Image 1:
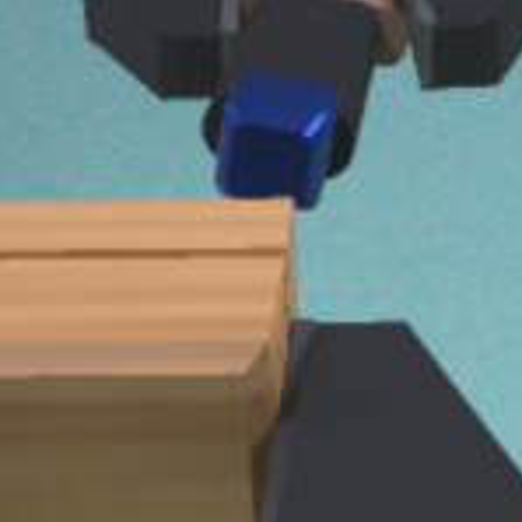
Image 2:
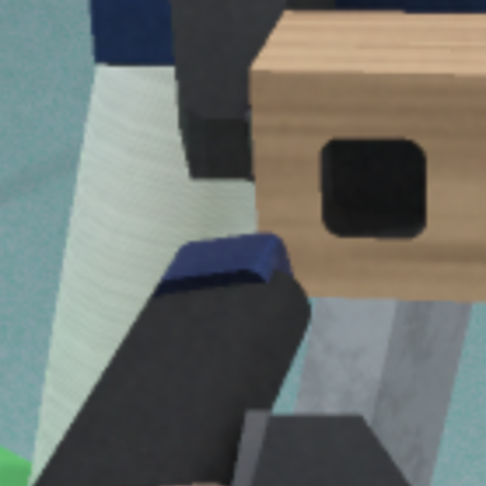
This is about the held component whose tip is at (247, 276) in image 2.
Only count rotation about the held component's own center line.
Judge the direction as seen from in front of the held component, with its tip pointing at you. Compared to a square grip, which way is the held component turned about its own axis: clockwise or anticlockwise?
clockwise
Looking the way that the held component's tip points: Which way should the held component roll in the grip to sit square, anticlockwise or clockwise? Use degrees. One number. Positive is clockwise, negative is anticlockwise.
11
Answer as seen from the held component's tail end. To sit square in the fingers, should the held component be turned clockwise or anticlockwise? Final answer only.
clockwise
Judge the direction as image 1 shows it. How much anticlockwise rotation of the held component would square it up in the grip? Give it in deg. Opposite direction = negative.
11
